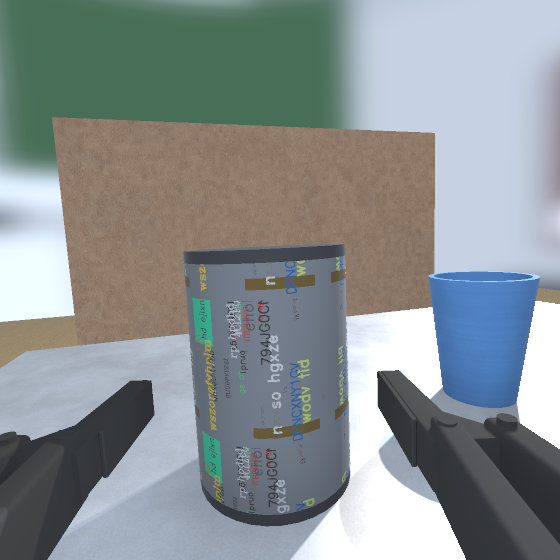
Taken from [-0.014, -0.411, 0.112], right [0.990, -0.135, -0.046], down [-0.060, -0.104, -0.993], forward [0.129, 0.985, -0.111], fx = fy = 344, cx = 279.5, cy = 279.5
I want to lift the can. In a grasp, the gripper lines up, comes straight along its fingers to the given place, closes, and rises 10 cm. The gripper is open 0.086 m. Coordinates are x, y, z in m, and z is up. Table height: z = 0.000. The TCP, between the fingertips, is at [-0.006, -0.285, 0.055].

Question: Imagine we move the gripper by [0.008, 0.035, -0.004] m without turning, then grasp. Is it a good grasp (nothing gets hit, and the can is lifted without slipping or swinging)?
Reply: Yes
